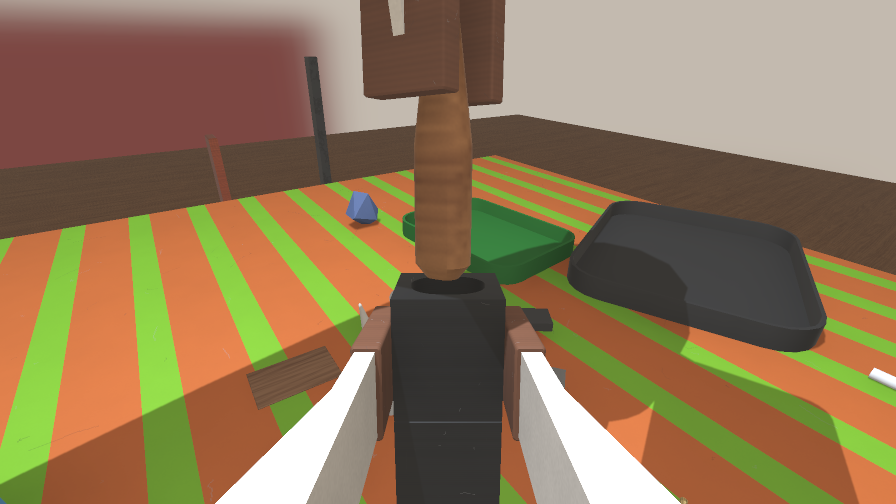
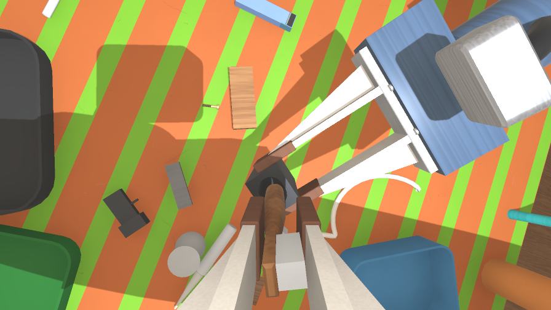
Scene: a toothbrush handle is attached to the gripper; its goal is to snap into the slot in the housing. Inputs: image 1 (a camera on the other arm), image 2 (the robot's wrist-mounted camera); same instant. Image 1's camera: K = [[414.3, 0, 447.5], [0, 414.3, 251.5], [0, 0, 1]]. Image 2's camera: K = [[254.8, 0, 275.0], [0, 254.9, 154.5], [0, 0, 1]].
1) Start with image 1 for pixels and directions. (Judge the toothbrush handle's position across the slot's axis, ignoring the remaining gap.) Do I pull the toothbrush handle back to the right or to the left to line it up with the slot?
right
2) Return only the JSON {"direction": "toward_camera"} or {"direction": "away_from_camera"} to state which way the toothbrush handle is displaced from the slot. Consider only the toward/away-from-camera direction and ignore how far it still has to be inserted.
{"direction": "toward_camera"}
